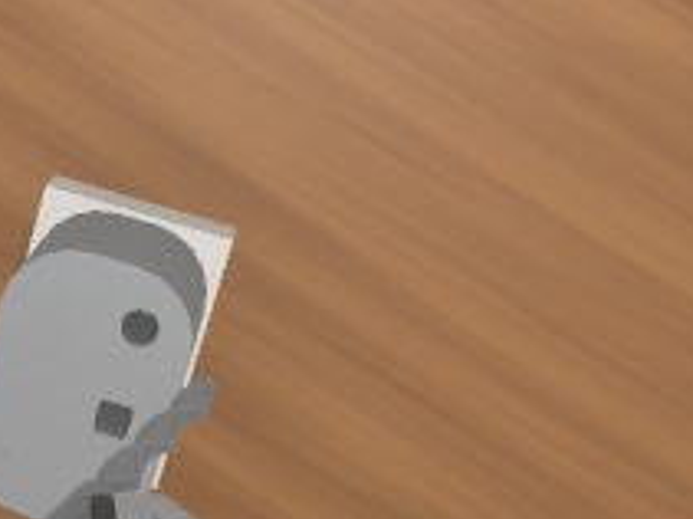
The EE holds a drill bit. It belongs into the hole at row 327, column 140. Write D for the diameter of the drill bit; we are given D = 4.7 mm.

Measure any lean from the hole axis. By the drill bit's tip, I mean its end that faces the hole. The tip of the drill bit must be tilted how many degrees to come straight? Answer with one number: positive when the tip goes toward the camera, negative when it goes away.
-5.0°

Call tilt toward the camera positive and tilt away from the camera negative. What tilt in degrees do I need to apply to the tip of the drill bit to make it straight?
-5.0°

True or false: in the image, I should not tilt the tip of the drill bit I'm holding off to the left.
False

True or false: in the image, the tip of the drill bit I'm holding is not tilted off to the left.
True

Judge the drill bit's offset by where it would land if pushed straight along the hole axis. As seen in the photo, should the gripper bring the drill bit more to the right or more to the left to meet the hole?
It should bring it more to the left.

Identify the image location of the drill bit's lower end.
(205, 393)

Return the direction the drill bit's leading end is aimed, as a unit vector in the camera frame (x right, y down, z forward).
[0.41, -0.25, 0.87]

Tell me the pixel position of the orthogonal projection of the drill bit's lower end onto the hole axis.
(116, 385)

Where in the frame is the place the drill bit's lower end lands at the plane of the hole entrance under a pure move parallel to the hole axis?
(218, 334)
